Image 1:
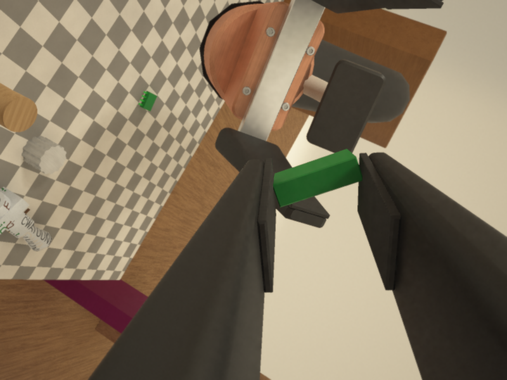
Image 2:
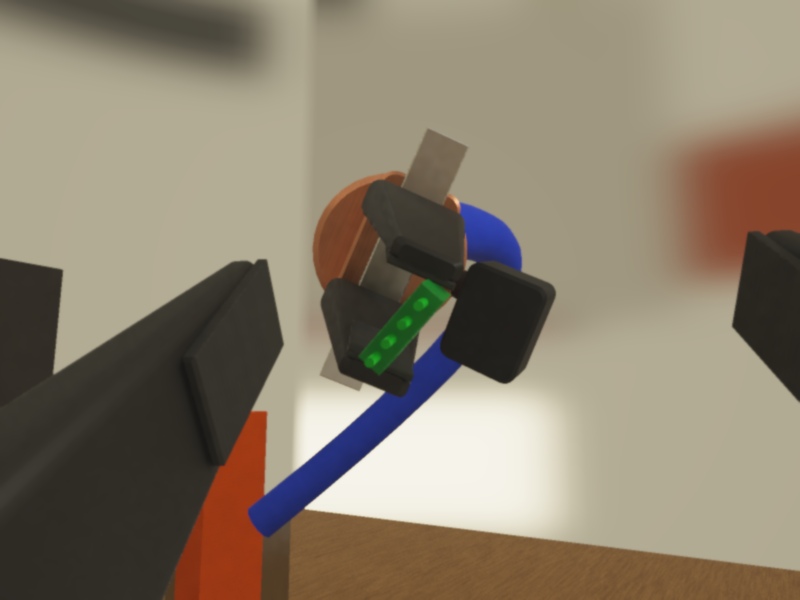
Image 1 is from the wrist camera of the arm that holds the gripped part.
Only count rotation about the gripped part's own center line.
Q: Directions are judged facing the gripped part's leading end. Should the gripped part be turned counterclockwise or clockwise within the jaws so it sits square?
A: Counterclockwise
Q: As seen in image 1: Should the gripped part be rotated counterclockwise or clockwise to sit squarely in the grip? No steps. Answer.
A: Clockwise
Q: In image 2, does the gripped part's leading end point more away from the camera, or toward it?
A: Toward
